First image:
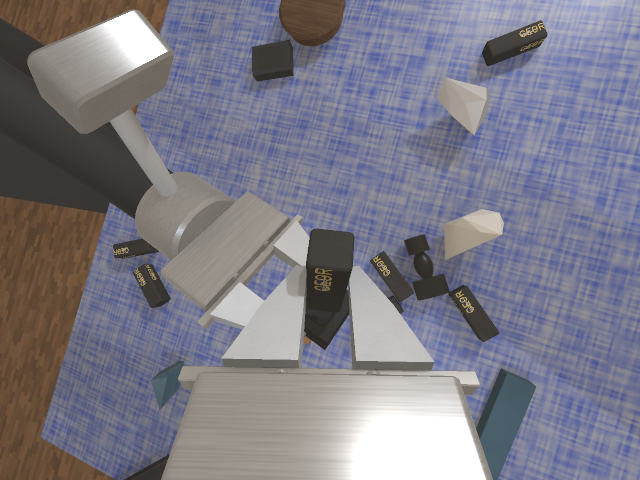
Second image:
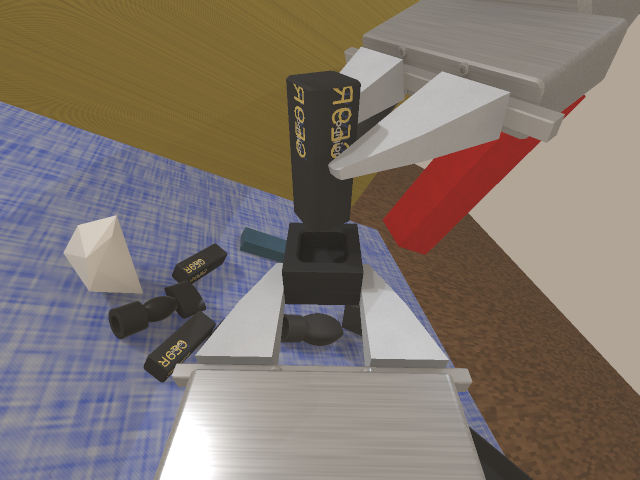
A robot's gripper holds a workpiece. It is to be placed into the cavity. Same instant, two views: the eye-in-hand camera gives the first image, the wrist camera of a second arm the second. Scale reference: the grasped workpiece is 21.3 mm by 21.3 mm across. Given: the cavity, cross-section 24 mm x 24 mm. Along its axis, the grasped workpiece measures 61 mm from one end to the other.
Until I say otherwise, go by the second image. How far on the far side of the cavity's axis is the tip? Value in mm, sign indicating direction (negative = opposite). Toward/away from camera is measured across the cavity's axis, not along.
2.9
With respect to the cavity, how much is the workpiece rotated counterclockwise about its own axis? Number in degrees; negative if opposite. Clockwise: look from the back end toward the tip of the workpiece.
29.3
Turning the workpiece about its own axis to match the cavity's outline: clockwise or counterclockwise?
Clockwise
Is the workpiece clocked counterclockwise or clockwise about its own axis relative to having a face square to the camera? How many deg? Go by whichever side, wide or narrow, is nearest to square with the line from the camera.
Counterclockwise, 28.7°
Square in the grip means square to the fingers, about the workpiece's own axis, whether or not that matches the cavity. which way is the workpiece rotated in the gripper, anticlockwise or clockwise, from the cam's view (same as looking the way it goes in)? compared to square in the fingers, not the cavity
clockwise
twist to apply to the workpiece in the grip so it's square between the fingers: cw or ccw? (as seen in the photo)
ccw
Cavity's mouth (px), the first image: (319, 302)
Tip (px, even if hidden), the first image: (325, 295)
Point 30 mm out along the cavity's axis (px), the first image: (321, 285)
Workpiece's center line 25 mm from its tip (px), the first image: (327, 279)
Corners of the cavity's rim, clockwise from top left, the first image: (315, 279), (344, 298), (324, 327), (294, 306)
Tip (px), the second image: (321, 216)
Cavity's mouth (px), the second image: (323, 244)
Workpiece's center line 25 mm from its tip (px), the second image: (321, 169)
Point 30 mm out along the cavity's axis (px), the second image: (323, 194)
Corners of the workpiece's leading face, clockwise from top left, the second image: (295, 212), (329, 202), (349, 221), (312, 233)
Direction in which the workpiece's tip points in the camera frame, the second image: [0.00, 0.77, 0.64]
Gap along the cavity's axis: 15.6 mm
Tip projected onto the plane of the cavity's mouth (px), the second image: (321, 241)
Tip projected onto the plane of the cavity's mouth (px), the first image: (323, 303)
